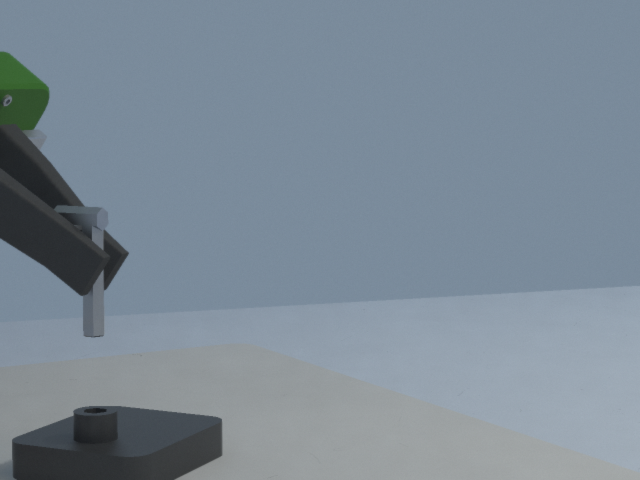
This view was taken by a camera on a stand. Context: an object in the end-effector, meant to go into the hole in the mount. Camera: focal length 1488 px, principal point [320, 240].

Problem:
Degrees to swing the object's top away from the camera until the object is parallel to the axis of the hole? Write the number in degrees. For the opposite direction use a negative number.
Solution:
0
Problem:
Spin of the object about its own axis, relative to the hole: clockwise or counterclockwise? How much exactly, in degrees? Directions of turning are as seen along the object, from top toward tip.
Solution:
0°
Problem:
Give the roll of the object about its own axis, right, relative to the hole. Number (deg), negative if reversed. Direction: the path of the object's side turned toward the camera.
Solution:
0
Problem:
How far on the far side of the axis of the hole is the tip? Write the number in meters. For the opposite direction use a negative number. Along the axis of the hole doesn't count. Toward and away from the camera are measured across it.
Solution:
0.0001
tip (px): [94, 335]
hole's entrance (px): [95, 410]
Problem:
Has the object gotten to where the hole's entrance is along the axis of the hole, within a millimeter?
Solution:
no
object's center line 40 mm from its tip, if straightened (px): [92, 231]
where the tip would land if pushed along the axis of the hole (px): [95, 410]
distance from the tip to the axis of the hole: 0.0001 m
